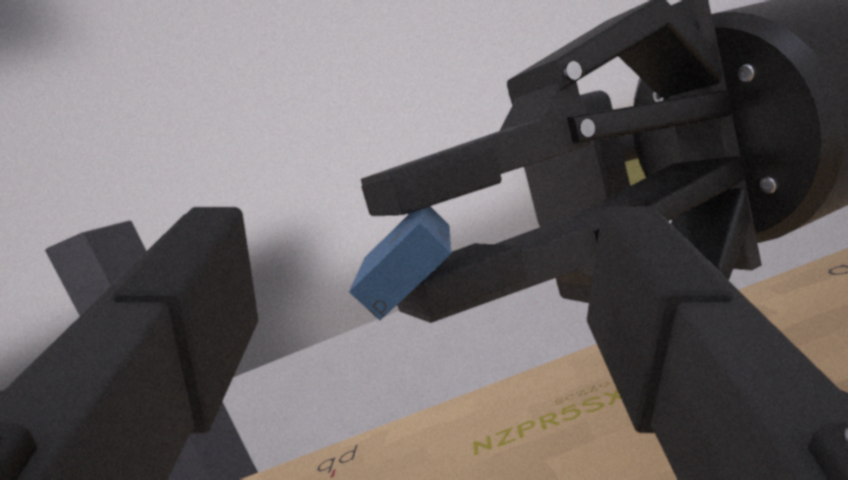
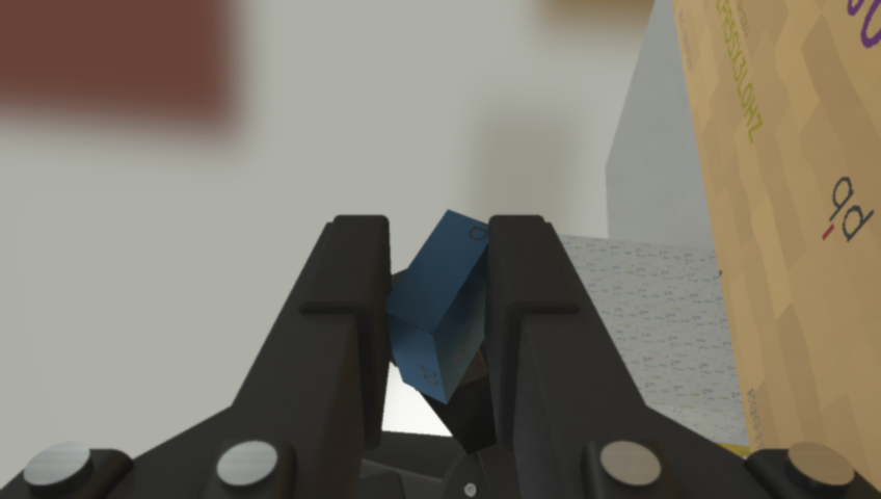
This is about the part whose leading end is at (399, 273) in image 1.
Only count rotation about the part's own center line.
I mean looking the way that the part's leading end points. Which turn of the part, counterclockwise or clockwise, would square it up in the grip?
Counterclockwise

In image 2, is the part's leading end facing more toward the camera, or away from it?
Away

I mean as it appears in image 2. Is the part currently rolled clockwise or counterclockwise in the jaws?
Clockwise
